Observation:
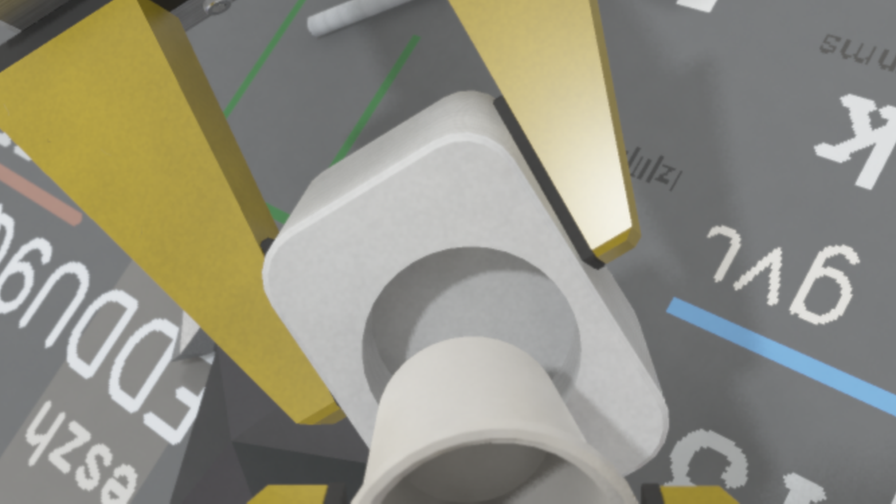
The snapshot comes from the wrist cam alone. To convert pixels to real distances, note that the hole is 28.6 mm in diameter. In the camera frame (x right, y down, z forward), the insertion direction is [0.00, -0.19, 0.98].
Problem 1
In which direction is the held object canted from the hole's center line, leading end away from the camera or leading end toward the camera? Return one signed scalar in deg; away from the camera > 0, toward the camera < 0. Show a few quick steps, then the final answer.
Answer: If it were straight, the held object would be seen about 24° from end-on
It's seen about 27° from end-on
Its tail end leans 27 - 24 = 3° away from the camera, so its leading end points toward the camera
Answer: -3

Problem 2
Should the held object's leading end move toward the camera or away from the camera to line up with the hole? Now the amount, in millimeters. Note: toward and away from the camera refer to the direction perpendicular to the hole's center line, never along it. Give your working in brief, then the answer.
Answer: Leading end at [469, 422], hole at [471, 352]
Gap along the axis ≈ 10.1 mm
Pushed straight in, it lands at [470, 390]
Its miss has a component of 37.8 px away from the camera
Scale that way ≈ 7.24 px/mm
Offset = 37.8 / 7.24 = 5.2 mm
Answer: 5.2 mm toward

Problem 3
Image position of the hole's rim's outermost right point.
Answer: [581, 357]

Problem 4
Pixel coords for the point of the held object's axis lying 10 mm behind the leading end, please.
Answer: [476, 462]

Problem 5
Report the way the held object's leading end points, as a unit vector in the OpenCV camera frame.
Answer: [-0.10, -0.24, 0.97]
